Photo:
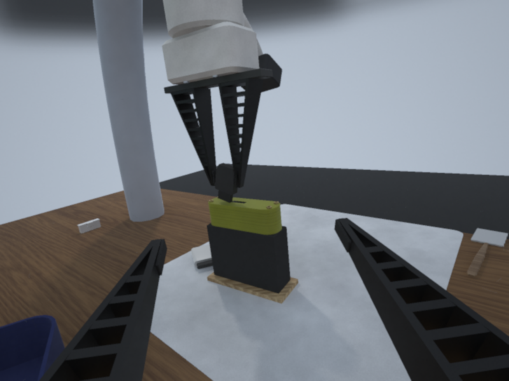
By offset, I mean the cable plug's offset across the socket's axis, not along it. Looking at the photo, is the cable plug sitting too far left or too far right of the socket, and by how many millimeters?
Too far left, 13.7 mm
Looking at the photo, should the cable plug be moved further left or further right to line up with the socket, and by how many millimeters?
Further right, 13.7 mm
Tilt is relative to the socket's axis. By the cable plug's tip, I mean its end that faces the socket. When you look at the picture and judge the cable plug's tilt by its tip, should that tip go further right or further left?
The tip should go further right.
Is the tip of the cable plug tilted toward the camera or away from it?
away
